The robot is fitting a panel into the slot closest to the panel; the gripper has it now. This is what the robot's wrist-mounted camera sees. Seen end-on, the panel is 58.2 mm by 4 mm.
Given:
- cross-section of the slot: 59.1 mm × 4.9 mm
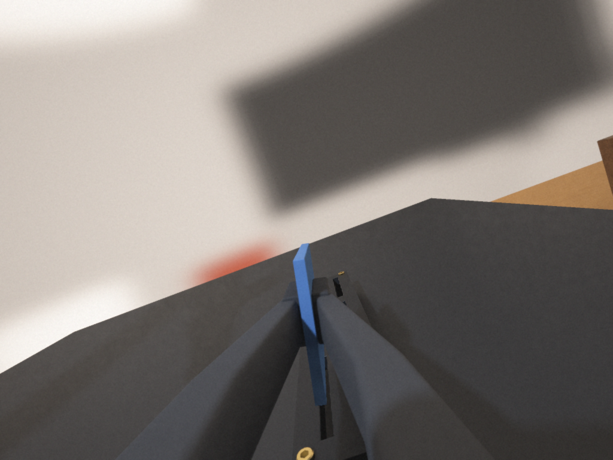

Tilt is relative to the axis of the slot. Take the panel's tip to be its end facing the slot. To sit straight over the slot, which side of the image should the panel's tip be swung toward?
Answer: Right

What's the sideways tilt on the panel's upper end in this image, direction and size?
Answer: Right, 13°

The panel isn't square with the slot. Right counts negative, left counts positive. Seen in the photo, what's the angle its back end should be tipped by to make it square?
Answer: 13°

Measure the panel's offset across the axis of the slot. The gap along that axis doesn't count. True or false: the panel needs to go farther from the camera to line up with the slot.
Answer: True

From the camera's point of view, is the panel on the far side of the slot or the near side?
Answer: The near side

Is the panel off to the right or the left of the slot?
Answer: It's off to the right.
